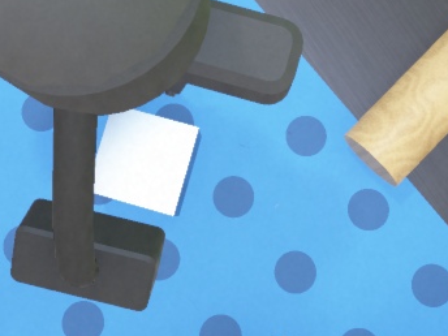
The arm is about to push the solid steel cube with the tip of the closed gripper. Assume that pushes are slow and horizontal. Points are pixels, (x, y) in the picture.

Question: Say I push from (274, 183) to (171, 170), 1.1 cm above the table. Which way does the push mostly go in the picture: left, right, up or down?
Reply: left

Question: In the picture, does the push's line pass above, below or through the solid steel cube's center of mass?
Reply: Through it

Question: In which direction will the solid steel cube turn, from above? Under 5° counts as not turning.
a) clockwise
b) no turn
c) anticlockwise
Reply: b
